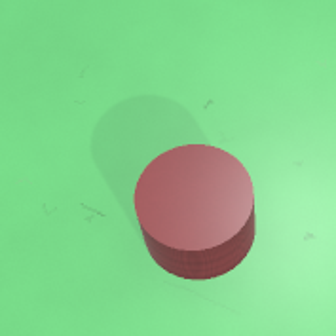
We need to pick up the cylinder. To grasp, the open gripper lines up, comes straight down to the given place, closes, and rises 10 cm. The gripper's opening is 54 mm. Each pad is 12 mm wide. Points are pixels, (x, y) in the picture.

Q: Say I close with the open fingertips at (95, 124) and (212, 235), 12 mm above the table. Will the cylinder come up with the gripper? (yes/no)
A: no
